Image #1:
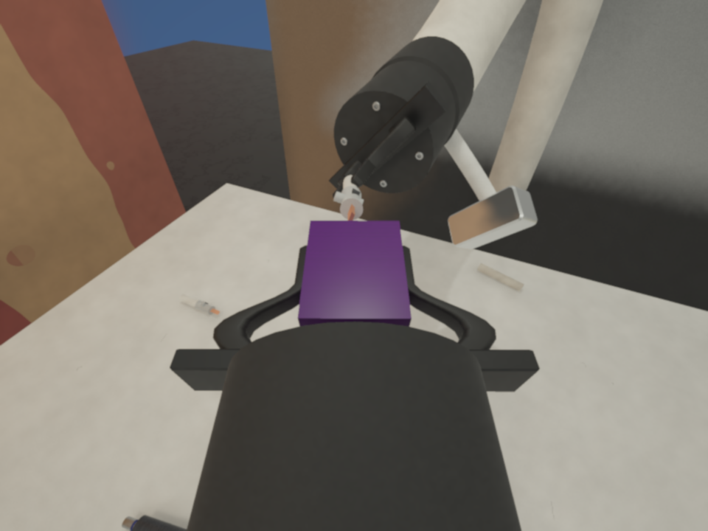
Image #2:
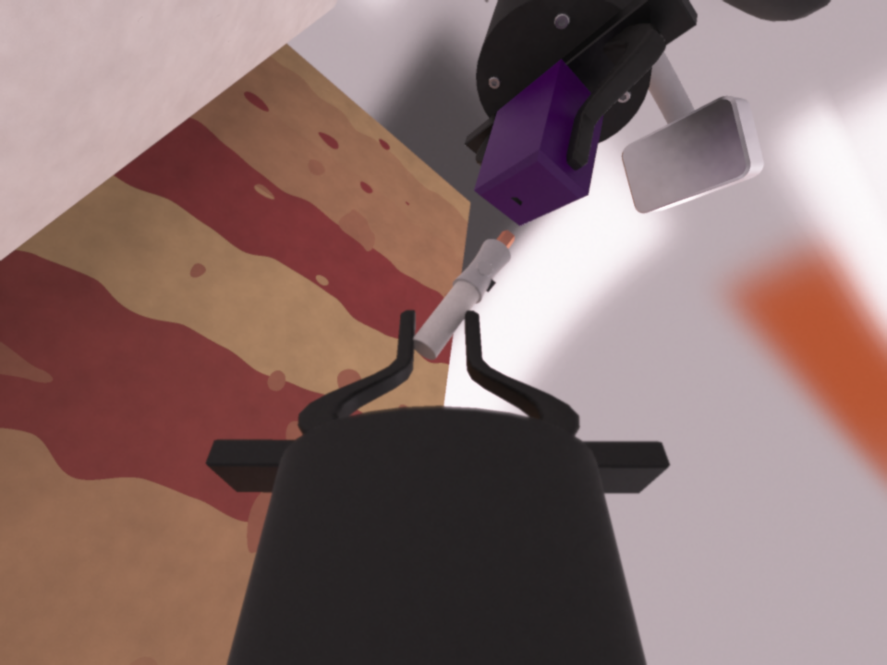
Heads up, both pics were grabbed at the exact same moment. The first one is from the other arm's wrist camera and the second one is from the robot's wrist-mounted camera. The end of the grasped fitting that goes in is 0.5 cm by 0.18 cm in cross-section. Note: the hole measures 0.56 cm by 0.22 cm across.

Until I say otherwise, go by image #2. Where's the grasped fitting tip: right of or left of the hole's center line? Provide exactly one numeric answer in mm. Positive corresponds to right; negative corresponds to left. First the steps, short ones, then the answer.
Tip at (509, 234), hole at (517, 200)
Gap along the axis ≈ 16.7 mm
Pushed straight in, it lands at (519, 194)
Its miss has a component of 0.8 px right
Scale that way ≈ 2.82 px/mm
Offset = 0.8 / 2.82 = 0.3 mm
Answer: 0.3
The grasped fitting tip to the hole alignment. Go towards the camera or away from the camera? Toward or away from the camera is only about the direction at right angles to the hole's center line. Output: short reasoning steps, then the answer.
Image #2: tip at (509, 234), hole at (517, 200)
Image #1: tip at (351, 217), hole at (343, 242)
Let g be the gap along the axis, d the offset away from image #2's camera, and s the offset to the right in image #2
s ≈ 0.3 mm
In image #2 it looks 11.0 mm out along the axis: 0.78 g + 0.62 d = 11.0
In image #1 it looks 3.0 mm across the axis (right is positive): -0.82 d + 0.57 s = 3.0
Solving: g = 16.8 mm, d = -3.5 mm
Answer: Away
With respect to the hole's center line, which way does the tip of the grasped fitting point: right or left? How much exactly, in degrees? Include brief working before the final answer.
Tip at (509, 234)
50 mm back along its center line: (429, 340)
If it were straight, that would be at (475, 372)
The difference has a component of 49.9 px left
At about 3.42 px/mm, that's 49.9 / 3.42 = 14.6 mm
Its back end leans asin(14.6 / 50) = 17° that way, so its tip points right
Answer: Right, 17°
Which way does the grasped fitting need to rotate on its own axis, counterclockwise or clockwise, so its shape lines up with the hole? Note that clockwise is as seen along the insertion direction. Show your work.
Across its tip, its midline runs from (504, 229) to (515, 238)
Matched to the hole, that would run from (505, 228) to (513, 239)
So it's rolled about 21° counterclockwise
Answer: Clockwise
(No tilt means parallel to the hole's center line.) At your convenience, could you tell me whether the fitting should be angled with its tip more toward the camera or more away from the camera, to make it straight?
Toward
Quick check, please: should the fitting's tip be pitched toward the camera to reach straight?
Yes
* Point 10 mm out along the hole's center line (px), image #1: (344, 224)
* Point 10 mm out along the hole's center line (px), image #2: (511, 223)
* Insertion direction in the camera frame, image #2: [0.26, -0.91, 0.32]
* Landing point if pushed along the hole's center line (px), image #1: (351, 245)
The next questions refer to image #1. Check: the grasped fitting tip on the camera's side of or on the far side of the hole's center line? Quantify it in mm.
Far side, 1.8 mm
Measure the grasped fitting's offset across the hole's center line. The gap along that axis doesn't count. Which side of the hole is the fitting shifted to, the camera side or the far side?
The far side, 1.8 mm.
